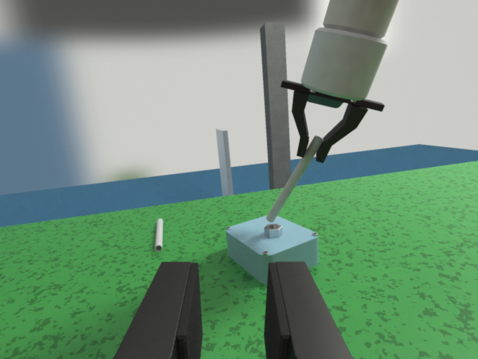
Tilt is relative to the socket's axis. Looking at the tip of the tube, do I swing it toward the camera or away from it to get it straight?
Toward
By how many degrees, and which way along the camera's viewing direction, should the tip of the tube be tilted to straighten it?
13° toward the camera
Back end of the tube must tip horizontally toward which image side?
Left
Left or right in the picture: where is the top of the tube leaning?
Right
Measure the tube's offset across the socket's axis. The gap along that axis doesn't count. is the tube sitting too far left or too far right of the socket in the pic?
too far left
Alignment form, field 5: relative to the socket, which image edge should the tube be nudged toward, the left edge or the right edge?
Right edge
